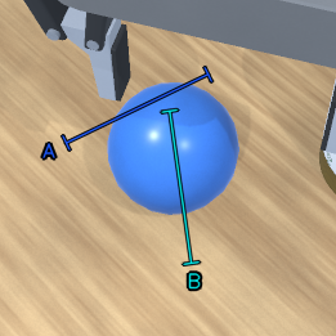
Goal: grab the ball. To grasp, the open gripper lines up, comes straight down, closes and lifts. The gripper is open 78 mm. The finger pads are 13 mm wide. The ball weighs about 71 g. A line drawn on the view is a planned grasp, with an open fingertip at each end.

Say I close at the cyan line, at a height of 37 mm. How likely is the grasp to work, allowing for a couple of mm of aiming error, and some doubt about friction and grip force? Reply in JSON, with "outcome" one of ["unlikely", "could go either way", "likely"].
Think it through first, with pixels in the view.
Open fingertips: (169, 111) and (191, 263)
Way in: a finger hits the ball at (163, 88).
Answer: {"outcome": "unlikely"}
